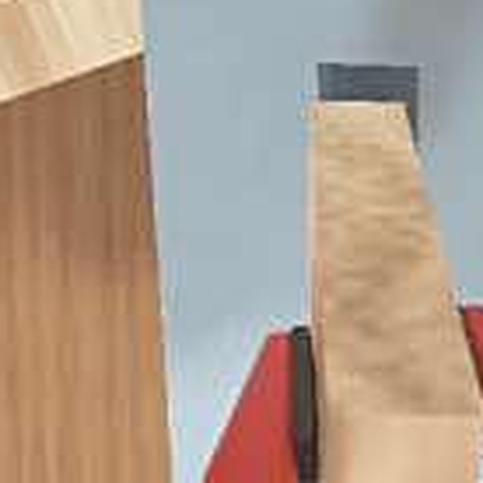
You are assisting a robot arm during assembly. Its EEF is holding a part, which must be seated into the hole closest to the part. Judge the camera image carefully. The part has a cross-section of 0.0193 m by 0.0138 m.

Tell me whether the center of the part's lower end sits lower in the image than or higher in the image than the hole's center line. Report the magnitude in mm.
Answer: 2.0 mm lower
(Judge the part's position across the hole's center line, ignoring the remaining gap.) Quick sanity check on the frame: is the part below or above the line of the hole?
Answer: Below
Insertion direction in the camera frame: [0.29, -0.26, 0.92]
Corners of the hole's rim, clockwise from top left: x=317, y=62, x=417, y=66, x=418, y=201, x=320, y=194
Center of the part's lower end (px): x=354, y=161
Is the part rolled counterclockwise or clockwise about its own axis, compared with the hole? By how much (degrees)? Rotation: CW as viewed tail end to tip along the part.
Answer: 5 degrees clockwise
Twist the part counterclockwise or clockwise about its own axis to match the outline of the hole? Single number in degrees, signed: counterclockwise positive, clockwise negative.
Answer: +5
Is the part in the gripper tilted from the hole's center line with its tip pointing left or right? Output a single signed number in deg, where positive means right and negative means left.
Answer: -20
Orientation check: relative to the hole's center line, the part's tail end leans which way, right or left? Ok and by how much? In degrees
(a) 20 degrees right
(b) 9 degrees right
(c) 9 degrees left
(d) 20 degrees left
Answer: a
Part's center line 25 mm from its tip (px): x=364, y=238
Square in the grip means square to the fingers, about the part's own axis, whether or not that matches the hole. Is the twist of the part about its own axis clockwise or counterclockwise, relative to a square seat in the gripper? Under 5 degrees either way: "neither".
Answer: Clockwise
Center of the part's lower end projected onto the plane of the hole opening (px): x=372, y=145
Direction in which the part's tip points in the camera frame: [-0.06, -0.40, 0.91]
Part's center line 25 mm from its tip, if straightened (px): x=298, y=211
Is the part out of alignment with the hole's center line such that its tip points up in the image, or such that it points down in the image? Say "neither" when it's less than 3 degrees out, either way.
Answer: Up
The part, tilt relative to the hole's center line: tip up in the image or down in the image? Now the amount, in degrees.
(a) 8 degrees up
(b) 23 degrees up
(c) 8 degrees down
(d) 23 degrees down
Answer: a
